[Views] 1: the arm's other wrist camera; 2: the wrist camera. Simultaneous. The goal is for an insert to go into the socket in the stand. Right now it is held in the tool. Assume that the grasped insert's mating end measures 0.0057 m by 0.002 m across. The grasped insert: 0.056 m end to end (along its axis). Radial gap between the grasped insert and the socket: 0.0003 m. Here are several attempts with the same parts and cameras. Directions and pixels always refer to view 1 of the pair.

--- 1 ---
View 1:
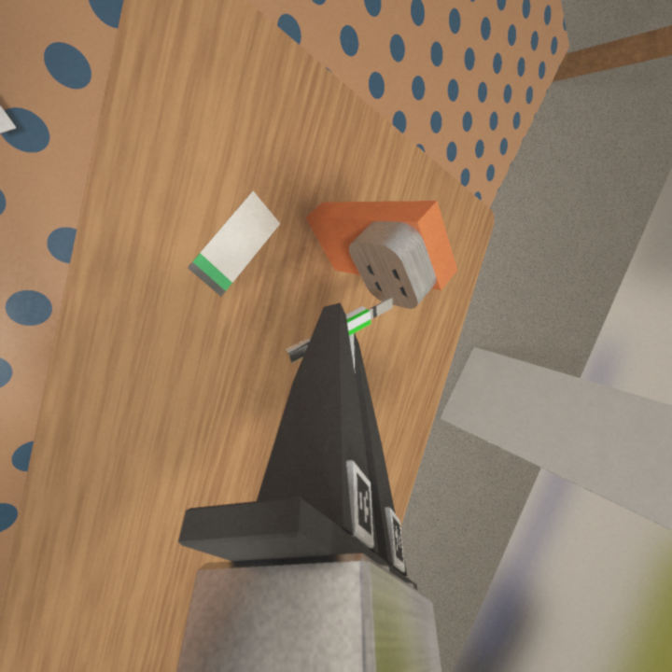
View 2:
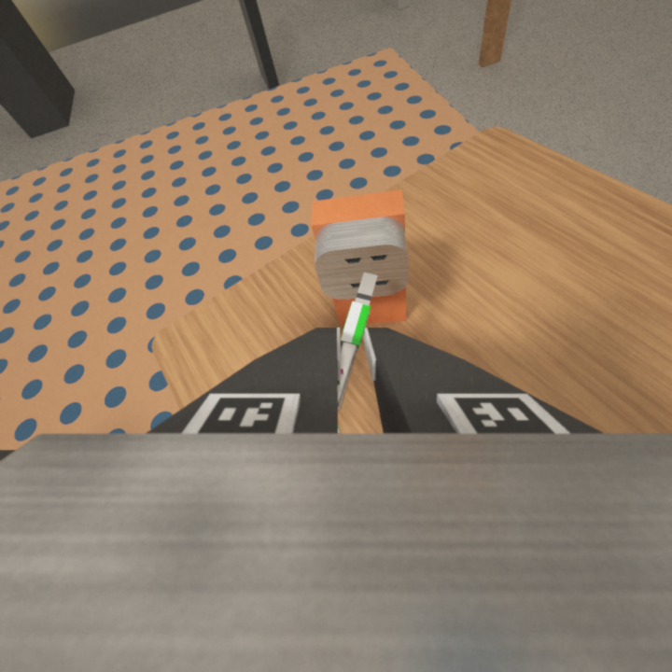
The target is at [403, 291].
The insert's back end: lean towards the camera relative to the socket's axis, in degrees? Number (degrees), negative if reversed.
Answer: +7
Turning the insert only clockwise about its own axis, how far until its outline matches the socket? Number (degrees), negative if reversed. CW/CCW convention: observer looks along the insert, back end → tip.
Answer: -9
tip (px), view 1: [391, 302]
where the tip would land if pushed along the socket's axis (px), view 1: [404, 286]
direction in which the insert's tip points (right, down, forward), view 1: [0.81, -0.44, 0.40]

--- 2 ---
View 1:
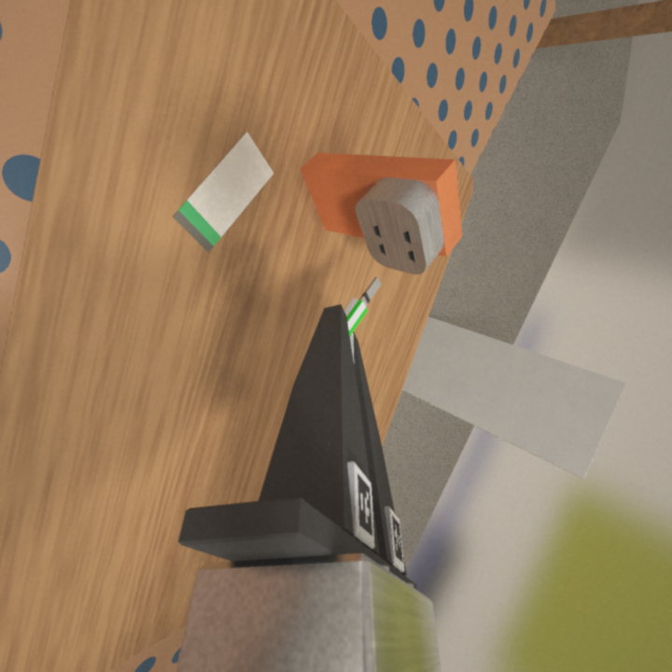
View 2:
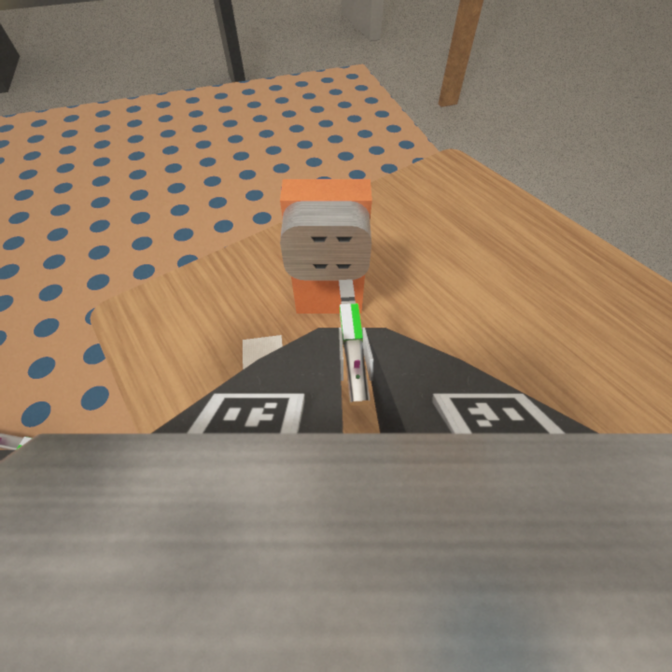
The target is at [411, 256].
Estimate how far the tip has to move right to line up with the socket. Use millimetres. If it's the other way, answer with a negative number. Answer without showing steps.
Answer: +4.9
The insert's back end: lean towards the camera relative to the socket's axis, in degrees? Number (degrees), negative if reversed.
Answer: -2
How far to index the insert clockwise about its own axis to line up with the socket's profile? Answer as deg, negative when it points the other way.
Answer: 0
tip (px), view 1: [377, 280]
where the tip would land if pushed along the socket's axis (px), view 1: [399, 254]
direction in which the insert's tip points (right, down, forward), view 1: [0.56, -0.78, 0.30]

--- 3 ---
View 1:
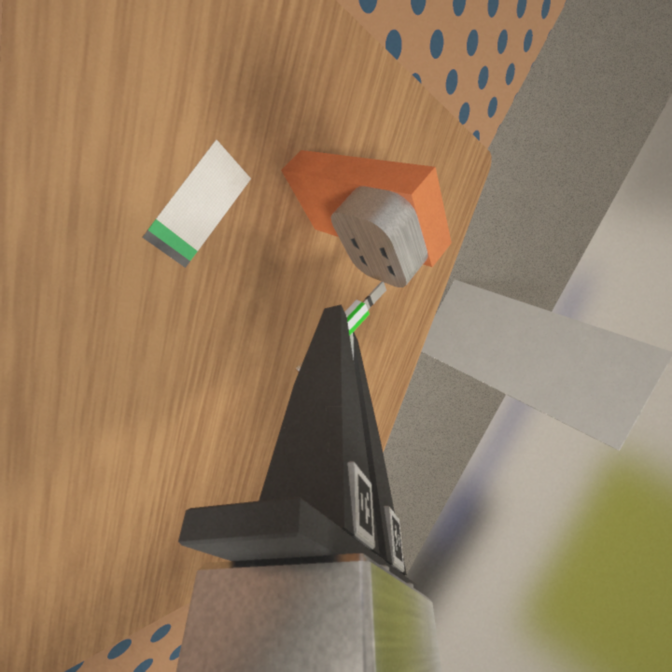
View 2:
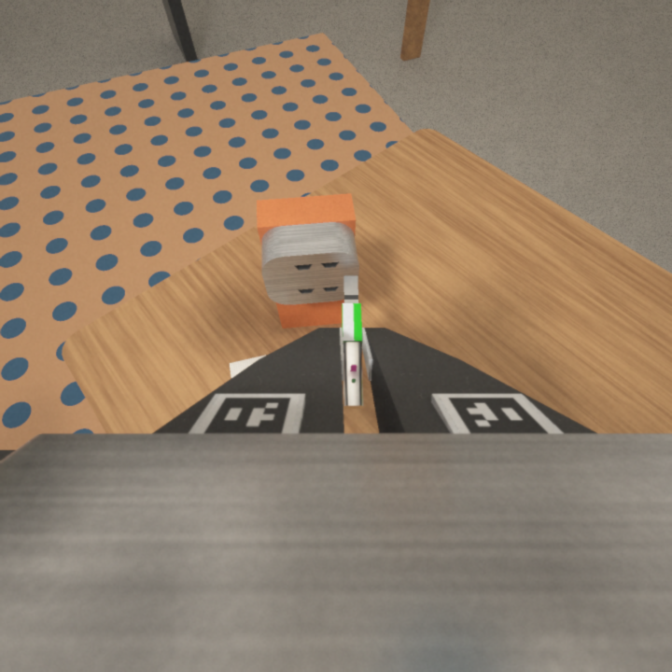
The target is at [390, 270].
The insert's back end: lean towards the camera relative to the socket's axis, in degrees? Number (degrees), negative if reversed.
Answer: +5
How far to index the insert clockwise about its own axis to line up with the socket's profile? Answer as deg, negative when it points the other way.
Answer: 0
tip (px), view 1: [383, 285]
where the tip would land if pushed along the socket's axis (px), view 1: [388, 279]
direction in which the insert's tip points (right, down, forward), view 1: [0.65, -0.70, 0.29]

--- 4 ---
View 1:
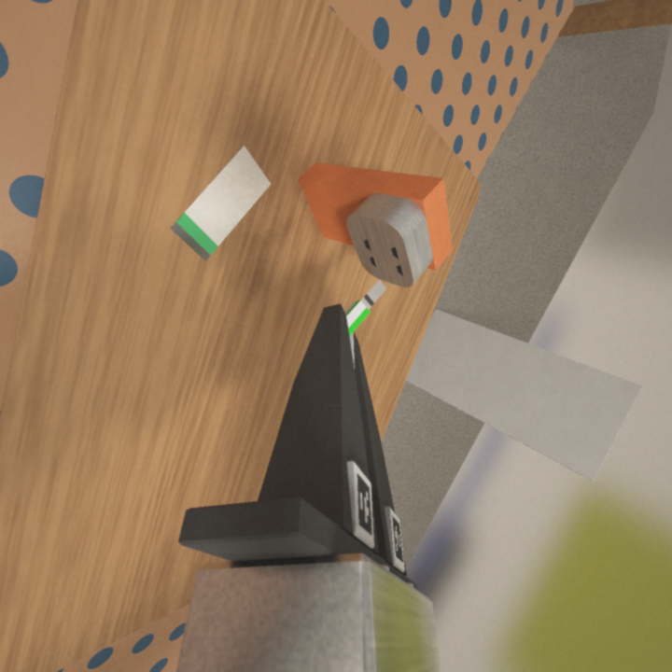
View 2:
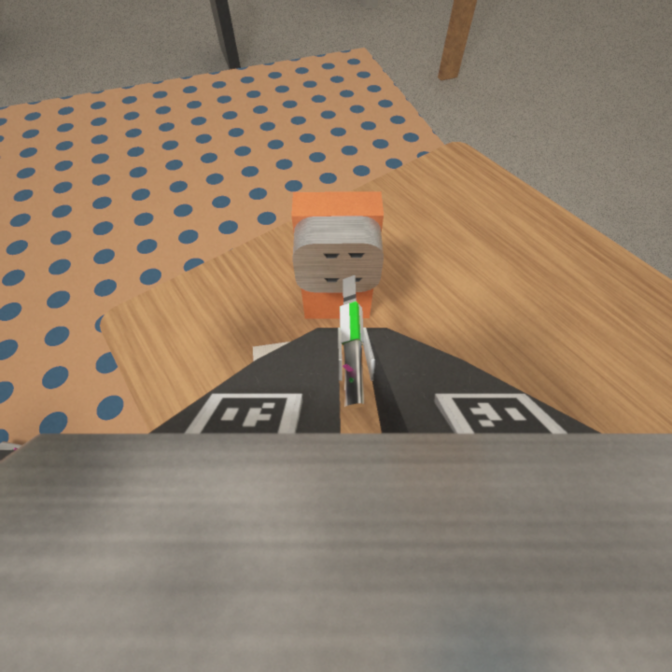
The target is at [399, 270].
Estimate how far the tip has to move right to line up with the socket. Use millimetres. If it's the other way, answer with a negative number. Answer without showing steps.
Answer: +1.8
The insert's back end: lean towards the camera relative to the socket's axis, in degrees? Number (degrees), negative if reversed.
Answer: 0
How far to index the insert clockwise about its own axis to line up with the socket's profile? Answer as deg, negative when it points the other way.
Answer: +29
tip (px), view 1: [382, 284]
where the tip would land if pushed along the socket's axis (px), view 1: [398, 265]
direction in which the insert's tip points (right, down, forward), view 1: [0.63, -0.71, 0.30]
